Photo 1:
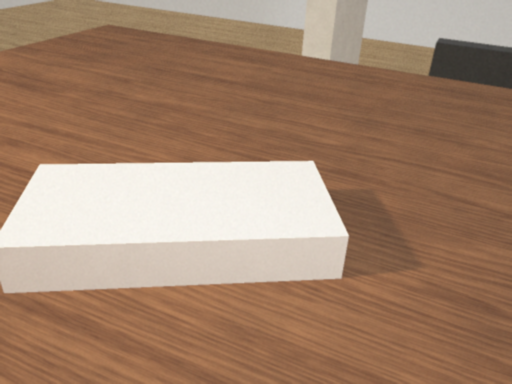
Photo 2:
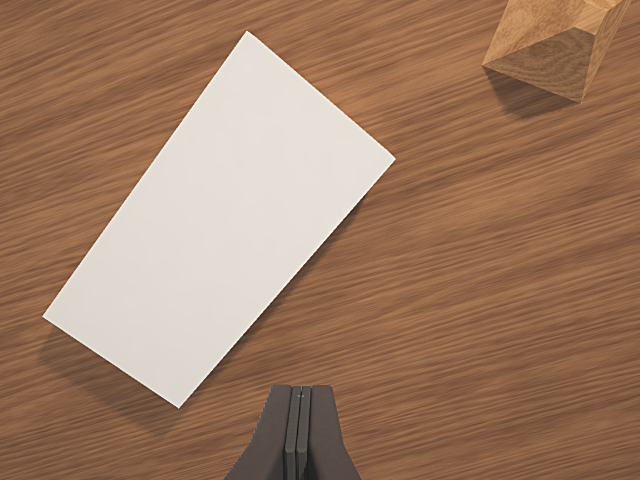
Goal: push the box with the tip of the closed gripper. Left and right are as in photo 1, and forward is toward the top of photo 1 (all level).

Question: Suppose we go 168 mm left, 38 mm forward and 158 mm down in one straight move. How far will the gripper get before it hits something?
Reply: All the way
